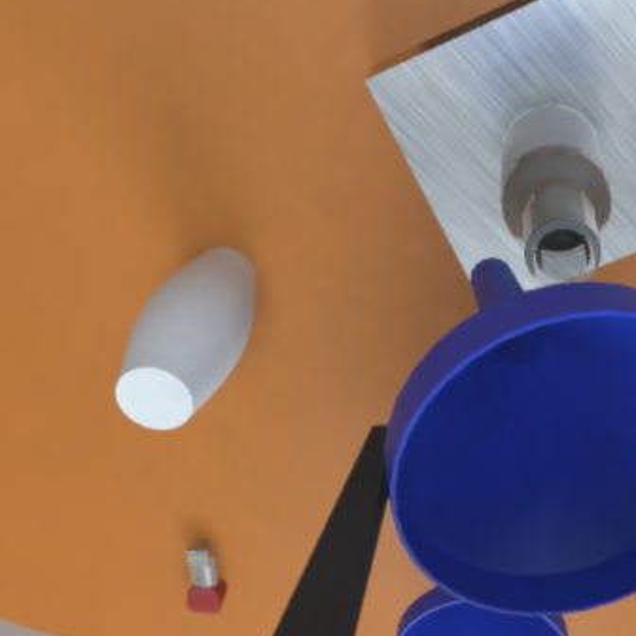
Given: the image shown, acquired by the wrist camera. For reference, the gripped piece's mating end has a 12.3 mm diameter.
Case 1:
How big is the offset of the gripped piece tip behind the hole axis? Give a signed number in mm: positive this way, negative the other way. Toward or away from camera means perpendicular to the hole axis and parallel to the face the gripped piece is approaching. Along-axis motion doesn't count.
0.2

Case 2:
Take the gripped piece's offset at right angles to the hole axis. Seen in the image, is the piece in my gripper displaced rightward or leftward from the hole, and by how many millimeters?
Leftward, 17.0 mm

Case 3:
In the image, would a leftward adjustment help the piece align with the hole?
No

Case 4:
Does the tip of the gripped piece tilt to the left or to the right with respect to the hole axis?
left

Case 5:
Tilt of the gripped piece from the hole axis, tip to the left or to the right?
left

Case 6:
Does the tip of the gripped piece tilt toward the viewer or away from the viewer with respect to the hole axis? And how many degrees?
0.5° toward

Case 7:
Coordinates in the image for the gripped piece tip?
(491, 277)

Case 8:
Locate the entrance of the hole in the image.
(563, 255)

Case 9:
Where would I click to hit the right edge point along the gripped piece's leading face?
(512, 274)

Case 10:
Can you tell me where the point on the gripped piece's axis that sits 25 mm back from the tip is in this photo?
(513, 328)

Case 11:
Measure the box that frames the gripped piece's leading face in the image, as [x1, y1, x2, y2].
[470, 257, 512, 296]

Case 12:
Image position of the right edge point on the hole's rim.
(590, 254)

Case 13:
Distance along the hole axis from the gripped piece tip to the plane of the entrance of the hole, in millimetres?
10.3 mm

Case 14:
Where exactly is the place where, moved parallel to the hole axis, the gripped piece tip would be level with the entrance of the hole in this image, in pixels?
(491, 258)

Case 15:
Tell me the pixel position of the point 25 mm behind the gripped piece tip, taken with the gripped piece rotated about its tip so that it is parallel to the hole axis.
(489, 329)
